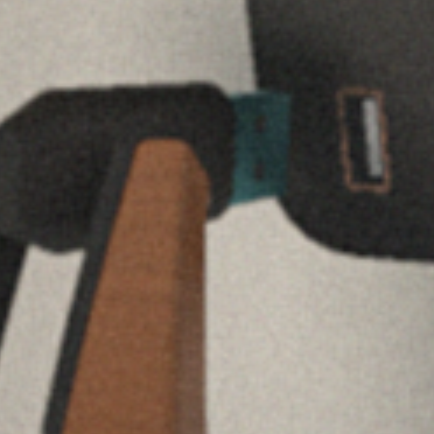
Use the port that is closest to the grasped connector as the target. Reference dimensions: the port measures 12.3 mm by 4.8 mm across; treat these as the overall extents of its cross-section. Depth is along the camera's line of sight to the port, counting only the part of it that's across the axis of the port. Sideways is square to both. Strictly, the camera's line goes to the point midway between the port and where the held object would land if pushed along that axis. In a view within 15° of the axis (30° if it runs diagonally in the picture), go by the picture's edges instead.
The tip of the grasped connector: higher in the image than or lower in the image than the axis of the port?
Higher
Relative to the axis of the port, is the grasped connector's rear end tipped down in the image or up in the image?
Up
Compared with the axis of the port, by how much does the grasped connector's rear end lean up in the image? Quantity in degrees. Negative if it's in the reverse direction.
+20.6
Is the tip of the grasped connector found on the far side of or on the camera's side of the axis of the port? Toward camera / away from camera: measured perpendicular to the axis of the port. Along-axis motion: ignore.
Far side
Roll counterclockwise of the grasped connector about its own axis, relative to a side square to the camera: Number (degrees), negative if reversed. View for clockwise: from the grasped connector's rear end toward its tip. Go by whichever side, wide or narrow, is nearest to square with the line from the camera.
-10.9
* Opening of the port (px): (363, 140)
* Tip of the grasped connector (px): (273, 142)
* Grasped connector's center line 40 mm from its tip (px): (5, 179)
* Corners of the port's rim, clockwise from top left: (340, 91), (378, 92), (386, 188), (350, 185)
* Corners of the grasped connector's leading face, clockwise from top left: (260, 90), (291, 92), (287, 196), (257, 191)
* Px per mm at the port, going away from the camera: 7.2
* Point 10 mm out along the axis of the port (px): (333, 175)
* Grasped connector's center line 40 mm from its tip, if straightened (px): (89, 327)
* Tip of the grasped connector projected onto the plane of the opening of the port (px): (295, 122)
